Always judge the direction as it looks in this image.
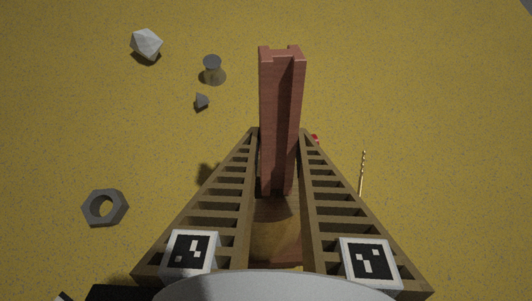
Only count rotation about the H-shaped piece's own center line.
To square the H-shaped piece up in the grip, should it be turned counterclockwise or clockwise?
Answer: Clockwise
